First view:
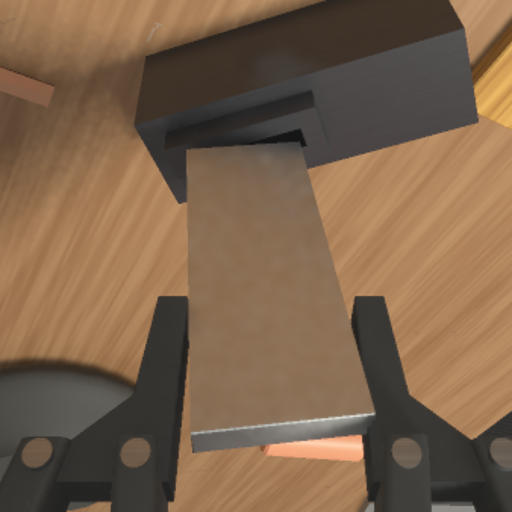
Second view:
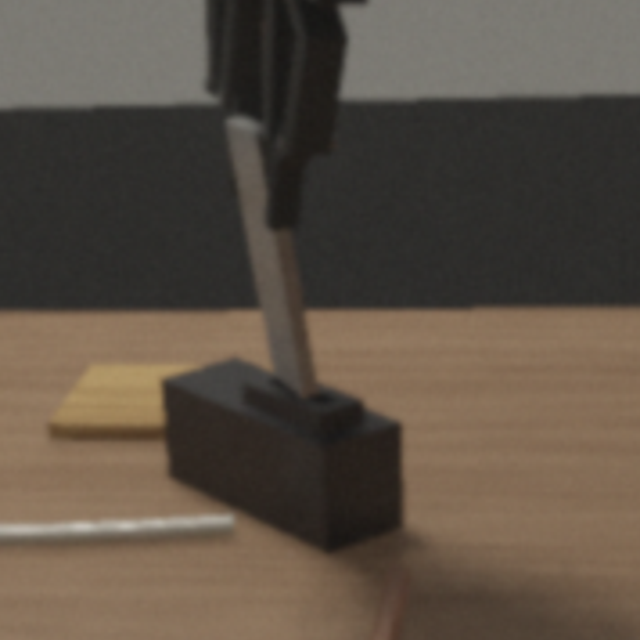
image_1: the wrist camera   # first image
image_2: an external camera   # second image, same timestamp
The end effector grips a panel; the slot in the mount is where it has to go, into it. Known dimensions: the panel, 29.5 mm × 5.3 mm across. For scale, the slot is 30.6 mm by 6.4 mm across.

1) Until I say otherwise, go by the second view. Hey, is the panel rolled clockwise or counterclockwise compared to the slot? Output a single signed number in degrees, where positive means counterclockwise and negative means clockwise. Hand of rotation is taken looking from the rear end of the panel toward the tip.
-17
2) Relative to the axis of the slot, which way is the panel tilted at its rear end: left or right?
left
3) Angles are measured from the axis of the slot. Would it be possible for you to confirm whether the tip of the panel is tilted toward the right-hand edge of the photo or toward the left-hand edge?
It is tilted toward the right-hand edge.
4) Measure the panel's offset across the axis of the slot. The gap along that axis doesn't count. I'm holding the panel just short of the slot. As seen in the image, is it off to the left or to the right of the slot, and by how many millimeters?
To the left, 2 mm
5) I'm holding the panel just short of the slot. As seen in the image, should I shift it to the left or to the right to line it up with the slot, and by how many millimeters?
To the right, 2 mm
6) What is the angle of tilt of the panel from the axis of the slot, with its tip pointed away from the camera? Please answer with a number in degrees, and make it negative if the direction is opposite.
-1
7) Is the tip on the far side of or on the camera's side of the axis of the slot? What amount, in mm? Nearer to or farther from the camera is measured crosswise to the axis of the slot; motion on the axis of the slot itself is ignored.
2 mm to the camera's side
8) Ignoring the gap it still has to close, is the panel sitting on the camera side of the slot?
Yes
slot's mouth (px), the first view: (248, 153)
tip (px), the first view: (243, 153)
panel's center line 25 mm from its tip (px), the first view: (252, 211)
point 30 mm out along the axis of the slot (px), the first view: (252, 234)
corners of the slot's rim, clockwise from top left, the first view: (191, 159), (300, 128), (306, 146), (199, 176)
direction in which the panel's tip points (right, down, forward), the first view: [-0.11, -0.54, 0.84]
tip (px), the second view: (296, 384)
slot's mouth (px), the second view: (302, 390)
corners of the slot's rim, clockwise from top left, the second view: (265, 381), (281, 376), (339, 399), (323, 404)
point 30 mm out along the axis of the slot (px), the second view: (297, 299)
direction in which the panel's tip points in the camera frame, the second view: [0.17, 0.91, 0.39]
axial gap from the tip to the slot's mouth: 3 mm
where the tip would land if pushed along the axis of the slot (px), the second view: (296, 392)
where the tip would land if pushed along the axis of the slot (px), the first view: (243, 146)
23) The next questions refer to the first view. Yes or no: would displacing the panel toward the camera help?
No
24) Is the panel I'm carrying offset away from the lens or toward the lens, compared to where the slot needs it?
It's offset toward the lens.
